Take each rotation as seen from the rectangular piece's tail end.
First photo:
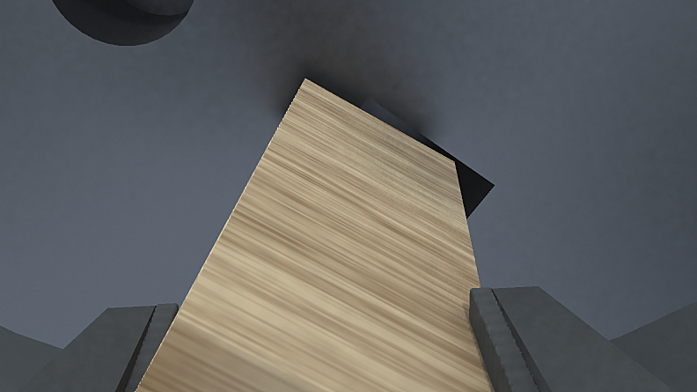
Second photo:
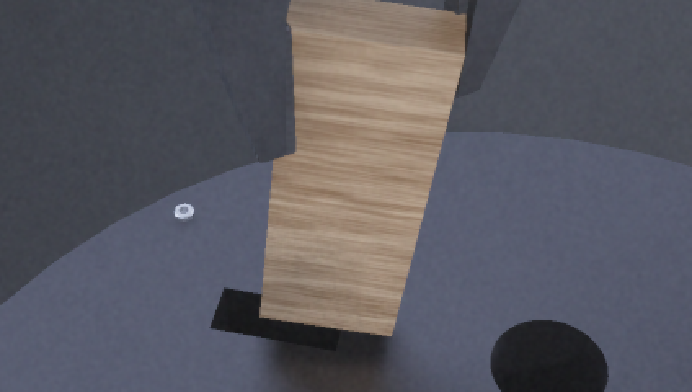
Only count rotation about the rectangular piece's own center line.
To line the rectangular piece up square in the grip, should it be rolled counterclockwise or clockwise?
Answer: Counterclockwise
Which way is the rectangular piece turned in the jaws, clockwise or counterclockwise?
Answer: Clockwise
